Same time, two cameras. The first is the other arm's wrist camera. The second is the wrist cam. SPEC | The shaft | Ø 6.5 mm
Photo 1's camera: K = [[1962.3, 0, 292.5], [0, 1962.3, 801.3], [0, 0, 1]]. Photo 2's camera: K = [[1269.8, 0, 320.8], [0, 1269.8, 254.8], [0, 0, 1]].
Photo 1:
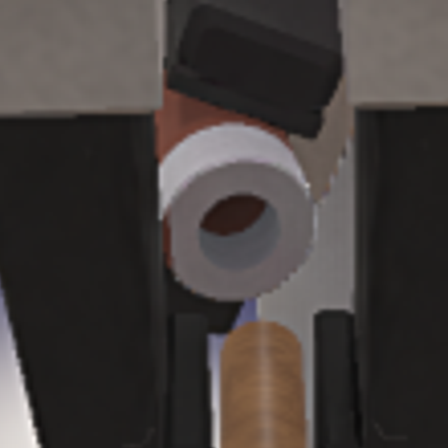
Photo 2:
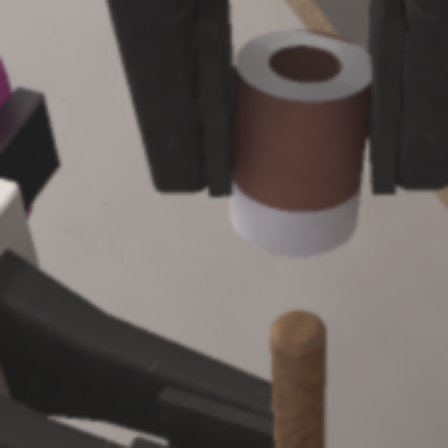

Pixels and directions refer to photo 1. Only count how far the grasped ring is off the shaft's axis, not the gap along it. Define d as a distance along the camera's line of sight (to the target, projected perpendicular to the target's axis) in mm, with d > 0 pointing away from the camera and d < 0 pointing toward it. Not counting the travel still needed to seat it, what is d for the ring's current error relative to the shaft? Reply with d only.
-0.9
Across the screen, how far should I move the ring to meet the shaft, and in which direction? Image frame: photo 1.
1.6 mm to the right
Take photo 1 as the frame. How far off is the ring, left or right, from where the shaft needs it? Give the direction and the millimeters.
1.6 mm left
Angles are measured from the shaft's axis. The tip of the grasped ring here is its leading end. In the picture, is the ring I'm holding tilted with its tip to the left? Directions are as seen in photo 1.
No
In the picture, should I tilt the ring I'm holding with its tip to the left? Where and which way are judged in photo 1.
Yes
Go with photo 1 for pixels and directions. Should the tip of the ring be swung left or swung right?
It should be swung left.
